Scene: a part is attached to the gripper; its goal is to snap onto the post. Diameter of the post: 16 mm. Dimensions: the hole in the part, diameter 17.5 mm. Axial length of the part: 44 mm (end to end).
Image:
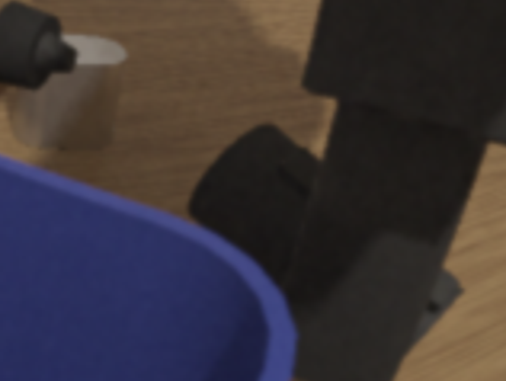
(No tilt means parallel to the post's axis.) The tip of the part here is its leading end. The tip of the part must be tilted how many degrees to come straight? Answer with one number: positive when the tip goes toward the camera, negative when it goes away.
+13°

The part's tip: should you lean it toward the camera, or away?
toward

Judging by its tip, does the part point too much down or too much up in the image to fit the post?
up
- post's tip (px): (72, 61)
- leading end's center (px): (232, 170)
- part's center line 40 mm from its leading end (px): (403, 327)
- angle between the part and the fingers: 106°
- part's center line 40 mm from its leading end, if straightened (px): (454, 233)
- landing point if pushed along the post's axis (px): (59, 116)
